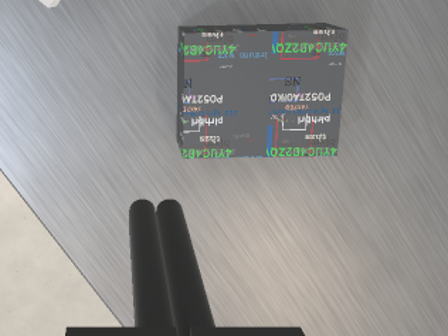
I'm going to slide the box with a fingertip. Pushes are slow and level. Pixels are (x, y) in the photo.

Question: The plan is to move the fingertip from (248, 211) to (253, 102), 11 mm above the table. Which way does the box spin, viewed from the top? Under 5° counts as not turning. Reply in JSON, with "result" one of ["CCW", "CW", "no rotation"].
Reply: {"result": "no rotation"}
